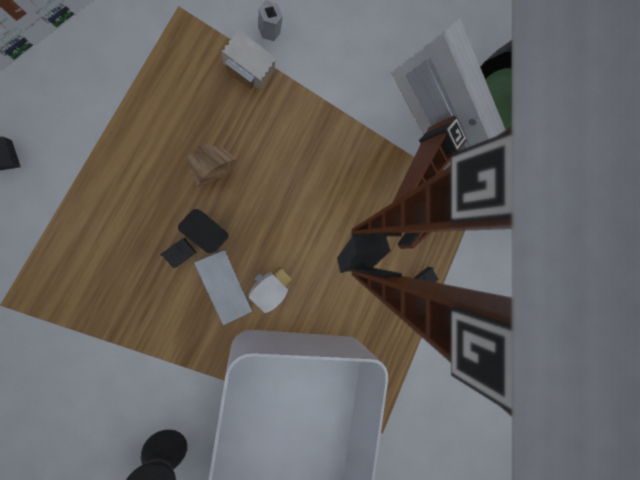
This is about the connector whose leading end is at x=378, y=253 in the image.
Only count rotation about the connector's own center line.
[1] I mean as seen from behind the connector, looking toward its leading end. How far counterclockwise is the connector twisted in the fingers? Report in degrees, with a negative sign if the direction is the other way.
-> +27.5
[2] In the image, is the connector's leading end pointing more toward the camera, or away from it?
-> away
